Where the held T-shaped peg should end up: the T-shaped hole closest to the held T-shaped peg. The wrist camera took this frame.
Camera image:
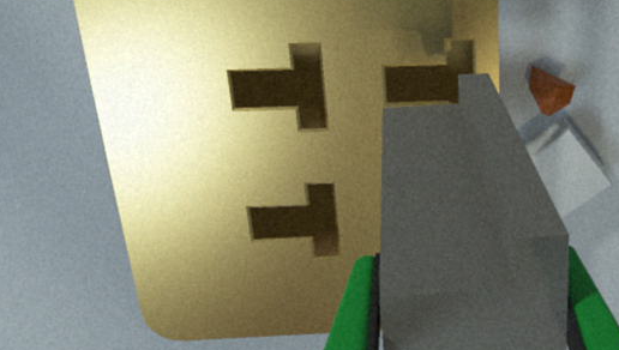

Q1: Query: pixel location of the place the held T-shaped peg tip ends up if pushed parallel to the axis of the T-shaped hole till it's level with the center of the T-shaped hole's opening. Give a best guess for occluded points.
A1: [436, 75]
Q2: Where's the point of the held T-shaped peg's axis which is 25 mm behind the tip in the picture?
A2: [443, 156]
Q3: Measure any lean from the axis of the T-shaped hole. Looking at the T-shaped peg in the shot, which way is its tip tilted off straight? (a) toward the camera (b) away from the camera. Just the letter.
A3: b
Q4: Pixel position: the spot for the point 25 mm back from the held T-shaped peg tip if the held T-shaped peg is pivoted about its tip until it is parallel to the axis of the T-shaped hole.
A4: [437, 160]
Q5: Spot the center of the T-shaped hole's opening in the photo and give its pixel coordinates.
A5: [429, 84]
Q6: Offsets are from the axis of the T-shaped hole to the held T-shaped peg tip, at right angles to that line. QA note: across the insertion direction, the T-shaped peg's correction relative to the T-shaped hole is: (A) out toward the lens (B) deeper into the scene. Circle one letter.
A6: B
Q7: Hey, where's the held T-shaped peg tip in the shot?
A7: [437, 126]
